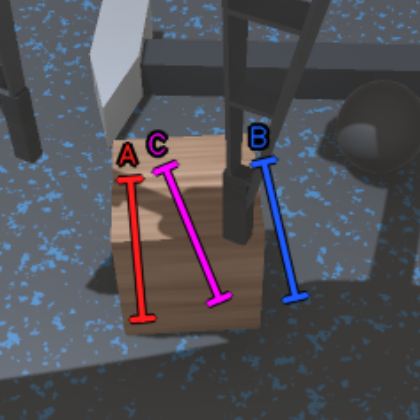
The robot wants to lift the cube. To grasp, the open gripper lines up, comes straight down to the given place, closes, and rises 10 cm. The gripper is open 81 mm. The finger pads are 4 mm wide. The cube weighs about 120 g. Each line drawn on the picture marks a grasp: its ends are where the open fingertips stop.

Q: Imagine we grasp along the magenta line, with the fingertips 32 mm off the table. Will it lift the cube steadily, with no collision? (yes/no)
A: yes
